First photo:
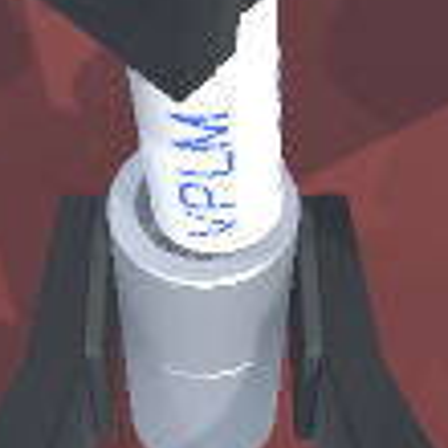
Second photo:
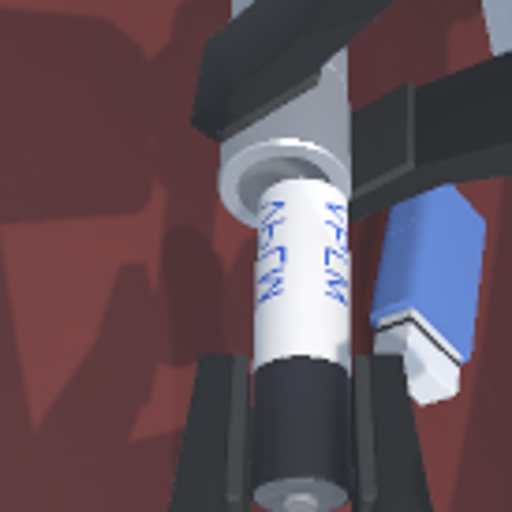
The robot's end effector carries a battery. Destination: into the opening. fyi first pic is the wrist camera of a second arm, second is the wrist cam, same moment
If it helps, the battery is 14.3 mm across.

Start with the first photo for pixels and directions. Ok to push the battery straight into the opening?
Not yet. Swing the battery's back end 4 deg right and 4 deg towards the camera, pivoting on its leading end. Move the battery 2 mm left and 6 mm away from the camera. Then guide it straight in.
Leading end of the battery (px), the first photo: (217,202)
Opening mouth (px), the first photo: (203,201)
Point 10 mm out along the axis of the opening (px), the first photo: (203,149)
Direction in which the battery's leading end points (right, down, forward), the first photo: [0.08, 0.66, 0.75]
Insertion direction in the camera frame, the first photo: [0.00, 0.60, 0.80]
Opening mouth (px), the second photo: (285,190)
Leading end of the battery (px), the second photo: (303,204)
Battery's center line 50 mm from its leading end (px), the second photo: (300,497)
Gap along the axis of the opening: 8 mm
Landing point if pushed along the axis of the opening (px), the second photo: (303,170)
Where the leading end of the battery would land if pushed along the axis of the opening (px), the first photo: (217,241)
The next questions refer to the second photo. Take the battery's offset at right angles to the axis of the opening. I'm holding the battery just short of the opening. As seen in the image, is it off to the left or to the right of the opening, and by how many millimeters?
To the right, 3 mm
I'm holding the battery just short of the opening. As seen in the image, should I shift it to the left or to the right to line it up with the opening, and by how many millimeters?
To the left, 3 mm
